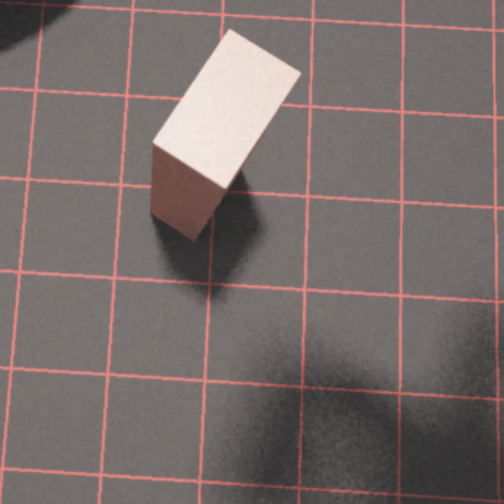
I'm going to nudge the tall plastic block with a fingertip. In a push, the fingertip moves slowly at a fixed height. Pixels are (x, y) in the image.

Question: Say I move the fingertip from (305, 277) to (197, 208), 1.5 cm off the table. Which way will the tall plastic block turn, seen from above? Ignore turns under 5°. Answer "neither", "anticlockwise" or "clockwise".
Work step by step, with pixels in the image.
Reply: In the image, it goes mostly left.
The center of mass is at (207, 158). Projected to the push's height, it's at (199, 182).
The push's line passes below the center of mass.
Pushing left, below the center of mass, turns it clockwise.
Answer: clockwise
